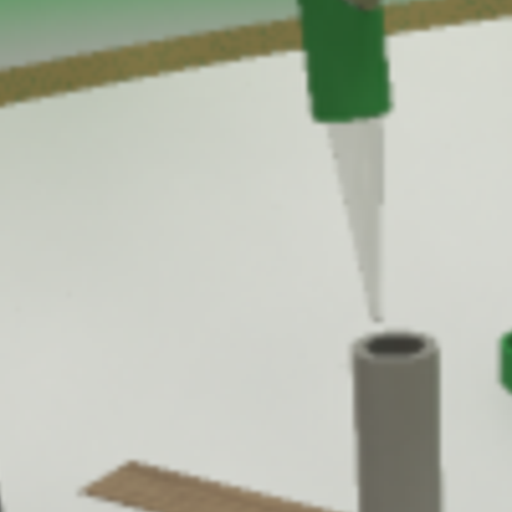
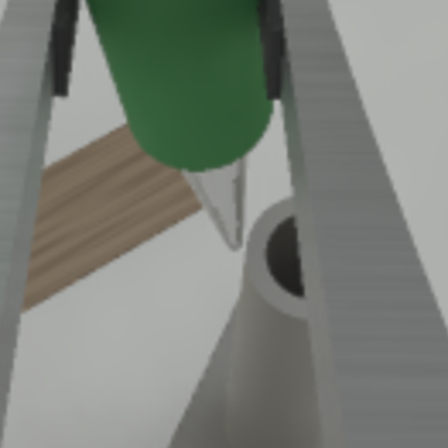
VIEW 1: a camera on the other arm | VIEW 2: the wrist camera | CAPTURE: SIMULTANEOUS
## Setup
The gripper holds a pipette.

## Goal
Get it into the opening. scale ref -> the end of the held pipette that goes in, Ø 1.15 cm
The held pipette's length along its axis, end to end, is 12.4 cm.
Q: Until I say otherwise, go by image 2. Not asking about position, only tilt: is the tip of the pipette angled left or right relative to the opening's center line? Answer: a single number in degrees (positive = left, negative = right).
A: -7.1
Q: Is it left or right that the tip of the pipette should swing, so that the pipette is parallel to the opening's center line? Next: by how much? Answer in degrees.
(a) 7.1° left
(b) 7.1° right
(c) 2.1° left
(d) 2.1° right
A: a
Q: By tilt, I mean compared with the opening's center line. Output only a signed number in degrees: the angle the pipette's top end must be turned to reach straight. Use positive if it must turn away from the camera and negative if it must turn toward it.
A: 3.2
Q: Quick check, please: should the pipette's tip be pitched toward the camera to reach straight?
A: Yes
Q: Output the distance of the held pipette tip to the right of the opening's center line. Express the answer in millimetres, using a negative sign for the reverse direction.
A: -10.7
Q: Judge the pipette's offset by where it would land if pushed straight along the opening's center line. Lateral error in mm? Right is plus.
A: -10.7 mm
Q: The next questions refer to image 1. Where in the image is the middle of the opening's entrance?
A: (394, 345)
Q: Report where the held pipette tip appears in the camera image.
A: (376, 321)
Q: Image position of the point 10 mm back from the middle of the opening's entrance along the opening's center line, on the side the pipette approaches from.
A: (393, 300)
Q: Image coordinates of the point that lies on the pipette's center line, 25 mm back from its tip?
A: (363, 206)
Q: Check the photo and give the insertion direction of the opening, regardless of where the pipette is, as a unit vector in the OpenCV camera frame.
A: [0.00, 0.88, 0.48]
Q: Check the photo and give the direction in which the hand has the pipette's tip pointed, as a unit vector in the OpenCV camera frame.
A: [0.09, 0.92, 0.38]
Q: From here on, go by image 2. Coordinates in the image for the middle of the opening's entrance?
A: (310, 255)
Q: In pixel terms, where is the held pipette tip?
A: (234, 242)
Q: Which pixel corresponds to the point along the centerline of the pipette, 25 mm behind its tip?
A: (216, 171)
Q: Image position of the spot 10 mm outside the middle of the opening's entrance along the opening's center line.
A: (317, 227)
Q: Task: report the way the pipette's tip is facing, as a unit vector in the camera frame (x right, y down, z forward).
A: [0.13, 0.52, 0.84]
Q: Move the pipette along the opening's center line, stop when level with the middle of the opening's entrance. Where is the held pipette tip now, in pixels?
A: (234, 248)
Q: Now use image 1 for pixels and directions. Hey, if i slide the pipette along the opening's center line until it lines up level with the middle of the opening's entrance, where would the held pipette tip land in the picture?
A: (377, 329)
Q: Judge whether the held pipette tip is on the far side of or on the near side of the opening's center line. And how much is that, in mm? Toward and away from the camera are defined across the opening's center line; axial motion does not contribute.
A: 10.1 mm to the far side
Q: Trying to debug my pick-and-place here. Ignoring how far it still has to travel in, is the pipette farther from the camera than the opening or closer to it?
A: Farther
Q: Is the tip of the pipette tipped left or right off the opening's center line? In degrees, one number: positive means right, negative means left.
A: 4.8
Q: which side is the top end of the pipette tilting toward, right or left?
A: left
